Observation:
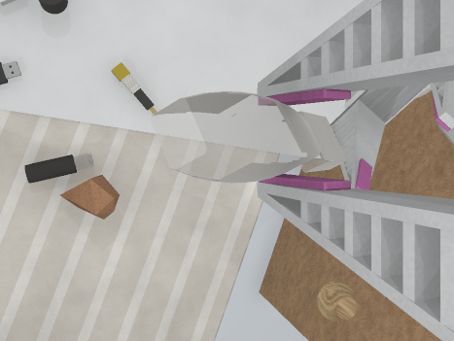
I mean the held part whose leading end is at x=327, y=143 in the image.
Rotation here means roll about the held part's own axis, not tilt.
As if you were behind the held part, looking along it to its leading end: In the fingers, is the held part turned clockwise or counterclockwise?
Counterclockwise
